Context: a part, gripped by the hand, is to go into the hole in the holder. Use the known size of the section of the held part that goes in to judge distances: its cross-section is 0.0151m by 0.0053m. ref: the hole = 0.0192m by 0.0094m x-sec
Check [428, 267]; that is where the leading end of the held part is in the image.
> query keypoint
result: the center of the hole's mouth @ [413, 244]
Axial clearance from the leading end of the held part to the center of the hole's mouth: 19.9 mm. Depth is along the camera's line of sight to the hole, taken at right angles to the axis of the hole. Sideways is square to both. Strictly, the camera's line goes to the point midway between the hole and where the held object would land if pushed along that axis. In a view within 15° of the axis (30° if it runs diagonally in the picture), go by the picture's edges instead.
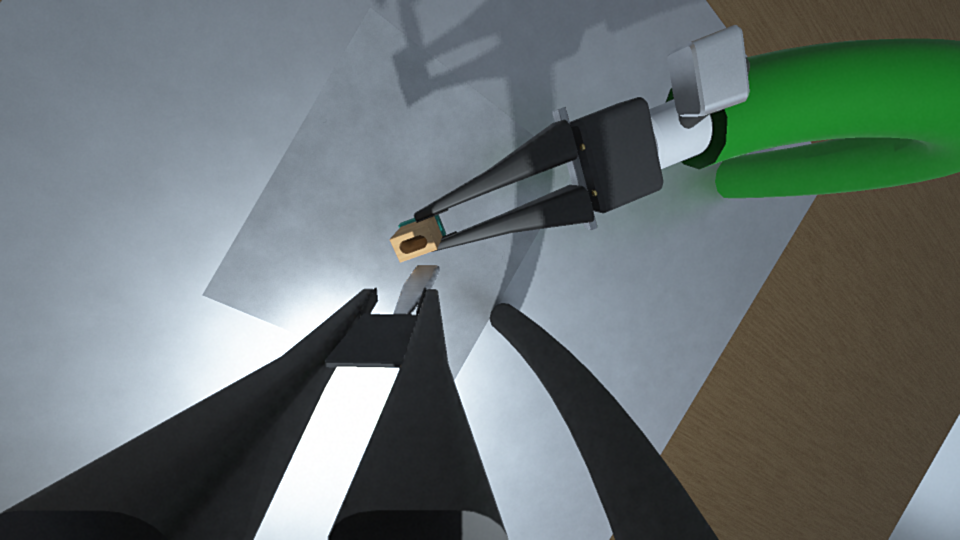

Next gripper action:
Tilt the part's tail end 3° to the right and 3° further from the camera, pivoting on its leading end. Roll it 20° anticlockwise, as seen from its tail end. Shift the part 15.1 mm to the left and 2.1 mm nearer to the camera. Then slide it straight in.
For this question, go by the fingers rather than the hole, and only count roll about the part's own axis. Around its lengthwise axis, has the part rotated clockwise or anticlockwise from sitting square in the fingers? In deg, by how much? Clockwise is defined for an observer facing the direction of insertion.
0°
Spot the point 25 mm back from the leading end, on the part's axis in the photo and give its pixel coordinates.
[421, 279]
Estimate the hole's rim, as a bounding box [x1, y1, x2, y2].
[399, 235, 427, 253]
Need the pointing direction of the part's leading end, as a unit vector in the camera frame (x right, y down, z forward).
[0.02, -0.27, 0.96]
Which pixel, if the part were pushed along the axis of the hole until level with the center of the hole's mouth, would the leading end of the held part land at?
[432, 257]
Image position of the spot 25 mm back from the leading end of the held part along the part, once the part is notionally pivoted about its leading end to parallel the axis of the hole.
[422, 282]
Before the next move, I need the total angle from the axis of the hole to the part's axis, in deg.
4
